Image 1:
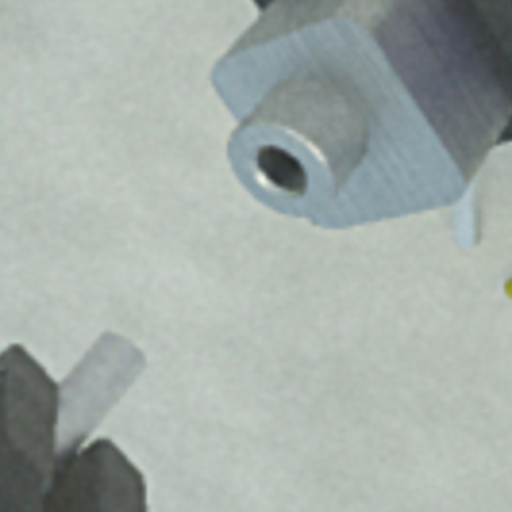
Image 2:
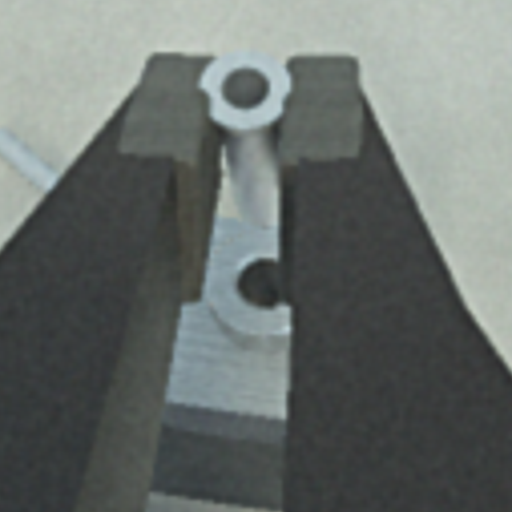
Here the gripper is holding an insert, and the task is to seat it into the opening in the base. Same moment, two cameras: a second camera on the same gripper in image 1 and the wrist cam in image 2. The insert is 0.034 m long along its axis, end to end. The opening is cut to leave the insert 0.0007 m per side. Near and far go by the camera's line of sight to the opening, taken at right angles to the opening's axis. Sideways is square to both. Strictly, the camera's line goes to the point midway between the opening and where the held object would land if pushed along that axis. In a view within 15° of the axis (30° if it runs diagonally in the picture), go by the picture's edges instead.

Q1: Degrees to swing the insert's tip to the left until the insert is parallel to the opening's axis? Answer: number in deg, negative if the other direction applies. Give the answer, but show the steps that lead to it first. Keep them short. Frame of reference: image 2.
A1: Tip at (262, 200)
30 mm back along its center line: (247, 103)
If it were straight, that would be at (252, 110)
The difference has a component of 4.3 px to the left
At about 8.36 px/mm, that's 4.3 / 8.36 = 0.5 mm
Its rear end leans asin(0.5 / 30) = 1° that way, so its tip points to the right
=> 1

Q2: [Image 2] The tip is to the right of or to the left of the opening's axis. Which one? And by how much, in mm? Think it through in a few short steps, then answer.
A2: Tip at (262, 200), opening at (264, 280)
Gap along the axis ≈ 44.9 mm
Pushed straight in, it lands at (273, 293)
Its miss has a component of 7.0 px to the right
Scale that way ≈ 5.9 px/mm
Offset = 7.0 / 5.9 = 1.2 mm
=> right, 1.2 mm

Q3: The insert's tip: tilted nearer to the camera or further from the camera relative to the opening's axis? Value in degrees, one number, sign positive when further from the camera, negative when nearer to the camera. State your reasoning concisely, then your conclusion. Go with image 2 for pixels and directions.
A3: If it were straight, the insert would be seen about 22° from end-on
It's seen about 24° from end-on
Its rear end leans 24 - 22 = 2° further from the camera, so its tip points nearer to the camera
=> -2

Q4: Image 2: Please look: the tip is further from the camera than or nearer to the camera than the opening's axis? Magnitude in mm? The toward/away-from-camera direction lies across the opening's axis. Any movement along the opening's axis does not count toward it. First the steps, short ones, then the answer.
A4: Image 2: tip at (262, 200), opening at (264, 280)
Image 1: tip at (123, 351), opening at (278, 171)
Let g be the gap along the axis, d the offset away from image 2's camera, and s the offset to the right in image 2
s ≈ 1.2 mm
In image 2 it looks 11.5 mm out along the axis: 0.31 g + 0.95 d - 0.01 s = 11.5
In image 1 it looks 33.2 mm out along the axis: 0.78 g + 0.62 d - 0.11 s = 33.2
Solving: g = 44.7 mm, d = -2.5 mm
=> nearer, 2.5 mm
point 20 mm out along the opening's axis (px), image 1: (214, 250)
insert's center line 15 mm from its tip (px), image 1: (59, 426)
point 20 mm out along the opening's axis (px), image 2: (259, 243)
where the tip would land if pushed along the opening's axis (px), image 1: (281, 161)
